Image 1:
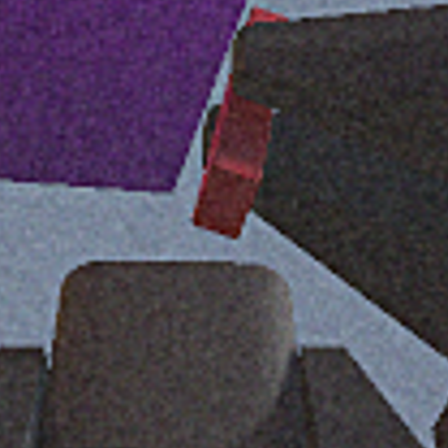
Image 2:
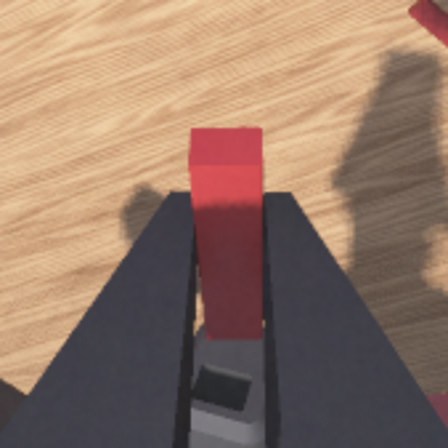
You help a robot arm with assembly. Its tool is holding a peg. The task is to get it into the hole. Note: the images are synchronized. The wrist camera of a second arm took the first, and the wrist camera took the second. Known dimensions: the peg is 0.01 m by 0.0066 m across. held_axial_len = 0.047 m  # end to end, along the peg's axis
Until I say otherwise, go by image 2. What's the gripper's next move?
Tilt the peg's back end 9.4 degrees away from the camera, pivoting on its tip. Twist it 16.0 degrees clockwise, as seen from its back end. Move the peg 3 mm left and 3 mm away from the camera. Then slide it straight in.

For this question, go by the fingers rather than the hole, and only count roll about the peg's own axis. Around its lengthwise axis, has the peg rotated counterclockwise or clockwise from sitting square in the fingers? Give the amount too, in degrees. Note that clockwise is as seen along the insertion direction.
0.1 degrees counterclockwise

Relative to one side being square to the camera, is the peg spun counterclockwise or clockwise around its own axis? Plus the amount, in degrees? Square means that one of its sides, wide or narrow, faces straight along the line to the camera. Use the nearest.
3.0 degrees clockwise

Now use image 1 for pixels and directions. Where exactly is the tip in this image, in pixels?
[225, 203]

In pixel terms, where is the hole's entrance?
[215, 313]

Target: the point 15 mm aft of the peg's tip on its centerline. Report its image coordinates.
[239, 140]

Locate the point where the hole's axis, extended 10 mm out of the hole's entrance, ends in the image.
[214, 250]

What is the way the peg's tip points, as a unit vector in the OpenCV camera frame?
[-0.17, 0.45, -0.88]

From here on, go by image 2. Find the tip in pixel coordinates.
[234, 320]

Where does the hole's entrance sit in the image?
[221, 386]

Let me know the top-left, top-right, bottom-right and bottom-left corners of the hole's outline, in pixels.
[202, 362], [253, 376], [242, 412], [189, 397]

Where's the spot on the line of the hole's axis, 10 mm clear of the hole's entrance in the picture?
[219, 354]

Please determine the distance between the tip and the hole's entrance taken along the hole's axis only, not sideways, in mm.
23

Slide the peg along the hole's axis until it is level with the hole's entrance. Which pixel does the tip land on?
[238, 400]

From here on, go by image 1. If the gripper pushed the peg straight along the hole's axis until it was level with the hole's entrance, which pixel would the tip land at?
[229, 340]

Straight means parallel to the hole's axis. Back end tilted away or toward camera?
away

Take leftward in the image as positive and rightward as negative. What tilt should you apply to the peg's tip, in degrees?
-8.5°

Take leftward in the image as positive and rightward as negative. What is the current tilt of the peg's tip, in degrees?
8.5°
